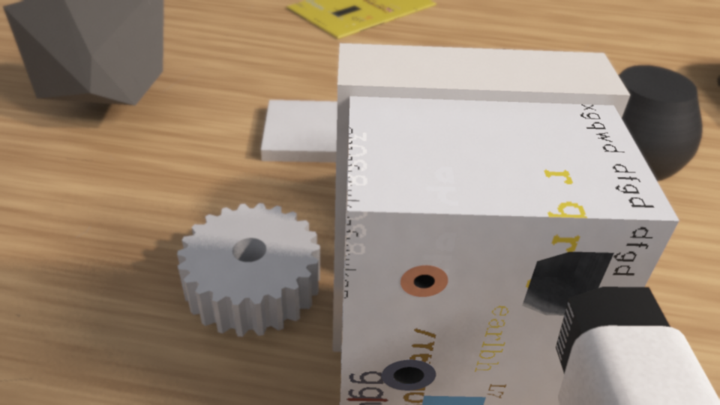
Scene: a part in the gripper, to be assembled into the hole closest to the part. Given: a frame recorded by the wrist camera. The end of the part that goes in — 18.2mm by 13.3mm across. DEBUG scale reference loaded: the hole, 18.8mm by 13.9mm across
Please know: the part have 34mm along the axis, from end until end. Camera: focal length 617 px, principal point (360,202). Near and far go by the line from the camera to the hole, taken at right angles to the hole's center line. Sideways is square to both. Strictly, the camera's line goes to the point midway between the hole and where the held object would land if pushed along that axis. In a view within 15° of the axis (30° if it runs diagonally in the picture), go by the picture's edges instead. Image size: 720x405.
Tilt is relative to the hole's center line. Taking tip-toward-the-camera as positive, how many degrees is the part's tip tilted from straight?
-6 degrees
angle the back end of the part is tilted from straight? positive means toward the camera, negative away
+6°
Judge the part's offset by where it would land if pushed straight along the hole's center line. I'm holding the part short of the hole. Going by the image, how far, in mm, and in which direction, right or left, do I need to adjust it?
3.6 mm, left
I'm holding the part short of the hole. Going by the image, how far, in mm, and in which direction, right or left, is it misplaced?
3.6 mm, right
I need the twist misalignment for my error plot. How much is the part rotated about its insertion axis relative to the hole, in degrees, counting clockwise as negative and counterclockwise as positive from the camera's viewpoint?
2°
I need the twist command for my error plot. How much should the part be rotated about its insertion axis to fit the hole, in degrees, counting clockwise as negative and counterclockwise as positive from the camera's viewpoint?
-2°
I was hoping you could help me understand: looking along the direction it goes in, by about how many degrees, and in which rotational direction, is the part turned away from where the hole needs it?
2° counterclockwise
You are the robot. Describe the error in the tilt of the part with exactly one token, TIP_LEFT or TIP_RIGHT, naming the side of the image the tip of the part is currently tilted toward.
TIP_LEFT
